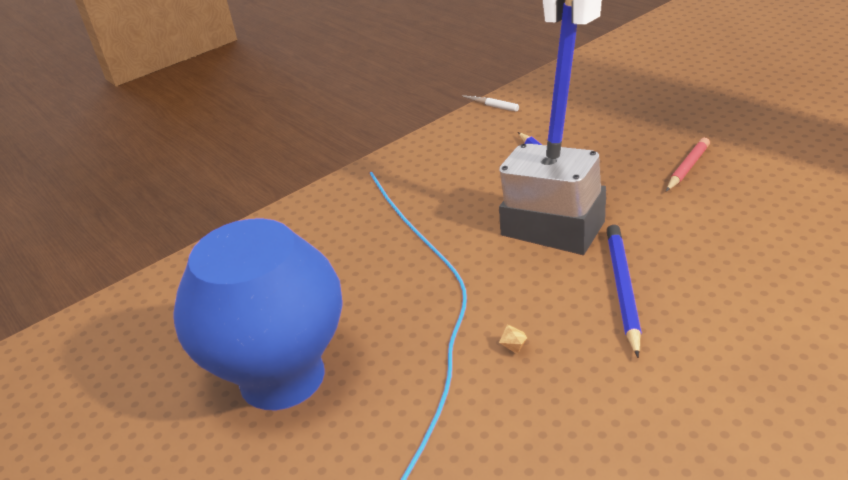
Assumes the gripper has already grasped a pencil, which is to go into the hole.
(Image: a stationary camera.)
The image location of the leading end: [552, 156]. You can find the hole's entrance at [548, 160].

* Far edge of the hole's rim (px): [548, 156]
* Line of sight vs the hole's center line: 60°
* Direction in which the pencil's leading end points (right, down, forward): [-0.01, 0.80, 0.60]
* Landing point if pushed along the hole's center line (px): [553, 161]
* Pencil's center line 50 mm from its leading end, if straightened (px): [546, 96]

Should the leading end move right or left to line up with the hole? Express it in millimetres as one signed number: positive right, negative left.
-3.3

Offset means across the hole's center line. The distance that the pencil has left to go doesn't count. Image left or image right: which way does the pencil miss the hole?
Image right
